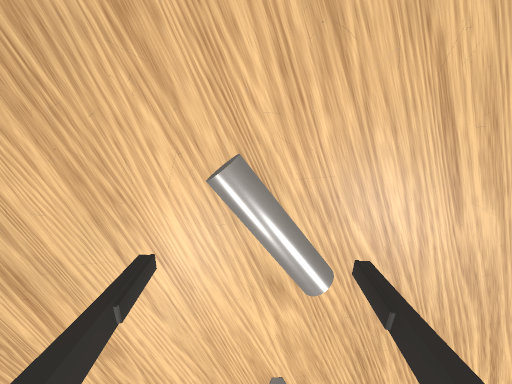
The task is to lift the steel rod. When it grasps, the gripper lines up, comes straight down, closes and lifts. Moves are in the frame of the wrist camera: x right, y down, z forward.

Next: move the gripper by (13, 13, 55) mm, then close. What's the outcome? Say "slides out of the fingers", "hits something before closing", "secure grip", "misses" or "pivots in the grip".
pivots in the grip

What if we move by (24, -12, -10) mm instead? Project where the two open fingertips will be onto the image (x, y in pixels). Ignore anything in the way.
(197, 241) and (411, 248)

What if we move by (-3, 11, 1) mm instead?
(152, 280) and (347, 286)
